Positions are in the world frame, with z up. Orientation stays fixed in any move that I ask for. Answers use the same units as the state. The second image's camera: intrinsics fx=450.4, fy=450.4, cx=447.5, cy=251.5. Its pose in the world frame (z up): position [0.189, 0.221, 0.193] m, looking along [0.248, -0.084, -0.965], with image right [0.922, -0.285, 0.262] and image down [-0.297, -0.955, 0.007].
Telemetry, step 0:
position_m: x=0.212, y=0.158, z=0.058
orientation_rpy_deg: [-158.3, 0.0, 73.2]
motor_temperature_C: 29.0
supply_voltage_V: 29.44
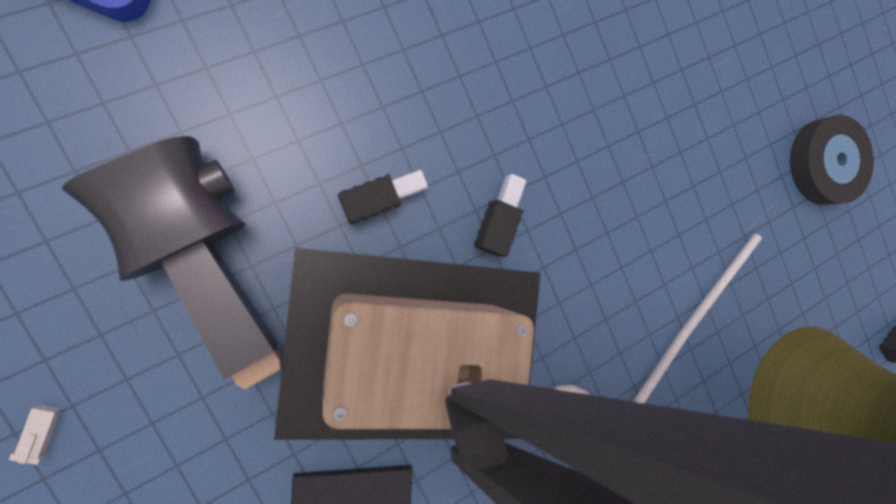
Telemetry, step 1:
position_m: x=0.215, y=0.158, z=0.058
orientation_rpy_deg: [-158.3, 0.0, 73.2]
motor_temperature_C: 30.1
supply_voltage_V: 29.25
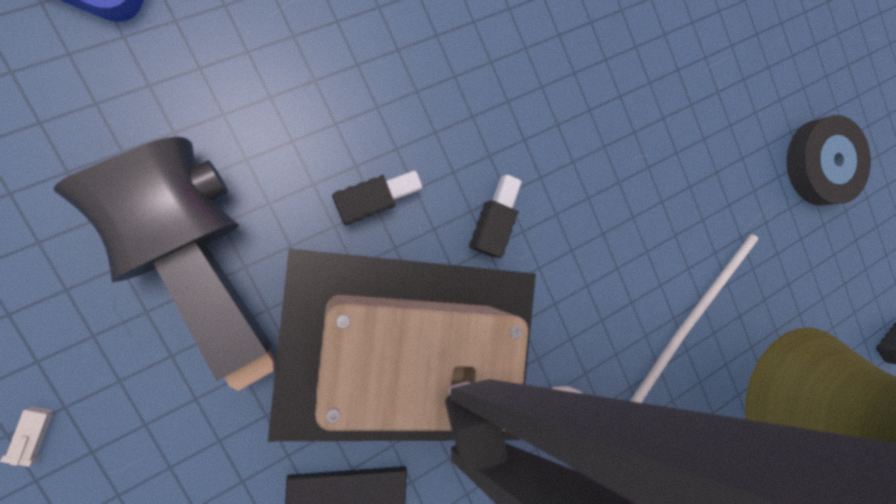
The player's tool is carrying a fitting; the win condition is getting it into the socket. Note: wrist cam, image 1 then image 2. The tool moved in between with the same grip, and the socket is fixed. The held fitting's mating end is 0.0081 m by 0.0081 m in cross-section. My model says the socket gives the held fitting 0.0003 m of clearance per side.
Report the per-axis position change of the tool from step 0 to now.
x=0.003, y=0.000, z=0.000
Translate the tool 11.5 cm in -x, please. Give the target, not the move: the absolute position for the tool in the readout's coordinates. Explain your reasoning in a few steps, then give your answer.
Now at x=0.215, y=0.158, z=0.058
Move by x=-0.115, y=0.000, z=0.000
x: 0.215 - 0.115 = 0.100
y: 0.158 + 0.000 = 0.158
z: 0.058 + 0.000 = 0.058
Answer: x=0.100, y=0.158, z=0.058
